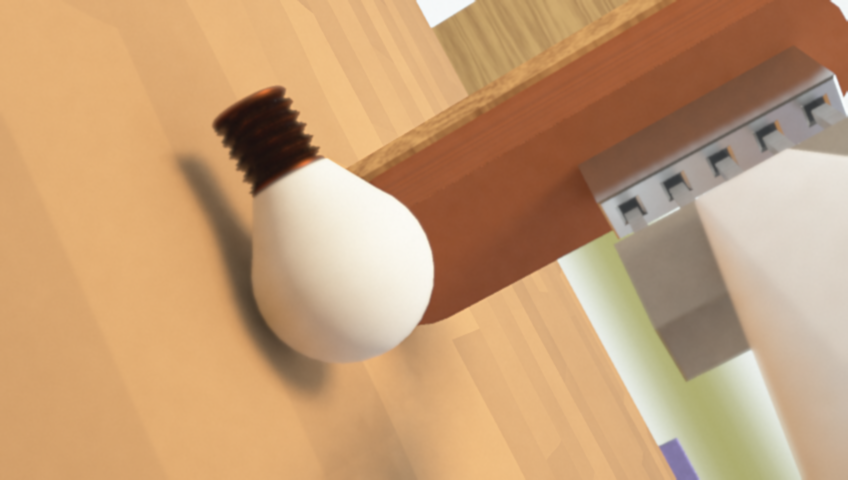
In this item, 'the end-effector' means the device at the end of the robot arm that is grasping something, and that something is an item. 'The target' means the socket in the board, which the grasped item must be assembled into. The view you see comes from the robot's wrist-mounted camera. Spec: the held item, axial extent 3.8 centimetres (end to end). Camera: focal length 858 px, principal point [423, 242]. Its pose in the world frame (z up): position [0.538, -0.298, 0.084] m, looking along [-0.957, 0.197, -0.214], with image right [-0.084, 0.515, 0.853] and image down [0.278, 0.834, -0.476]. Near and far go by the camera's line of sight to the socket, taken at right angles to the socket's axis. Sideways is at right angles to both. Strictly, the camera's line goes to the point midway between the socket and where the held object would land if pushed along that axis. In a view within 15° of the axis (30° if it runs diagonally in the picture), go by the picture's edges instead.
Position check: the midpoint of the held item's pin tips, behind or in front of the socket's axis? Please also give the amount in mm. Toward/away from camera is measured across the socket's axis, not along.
0 mm

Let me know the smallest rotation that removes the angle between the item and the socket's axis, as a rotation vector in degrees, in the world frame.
[0, 0, 7]

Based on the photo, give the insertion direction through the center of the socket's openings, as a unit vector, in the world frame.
[-0.95, -0.30, 0.00]

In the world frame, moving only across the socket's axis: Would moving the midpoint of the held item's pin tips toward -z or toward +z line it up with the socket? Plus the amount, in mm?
0 mm

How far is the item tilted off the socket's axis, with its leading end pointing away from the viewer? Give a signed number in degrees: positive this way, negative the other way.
7

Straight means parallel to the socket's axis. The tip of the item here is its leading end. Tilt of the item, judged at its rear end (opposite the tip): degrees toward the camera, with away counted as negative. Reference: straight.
7°

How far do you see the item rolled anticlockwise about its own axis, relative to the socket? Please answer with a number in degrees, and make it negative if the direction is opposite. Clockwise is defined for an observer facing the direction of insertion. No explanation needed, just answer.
1
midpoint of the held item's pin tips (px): [725, 166]
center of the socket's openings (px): [722, 161]
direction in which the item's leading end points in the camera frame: [0.00, -0.42, 0.91]
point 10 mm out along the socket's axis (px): [747, 190]
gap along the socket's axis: 2 mm
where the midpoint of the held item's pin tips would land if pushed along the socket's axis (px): [720, 161]
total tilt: 7°
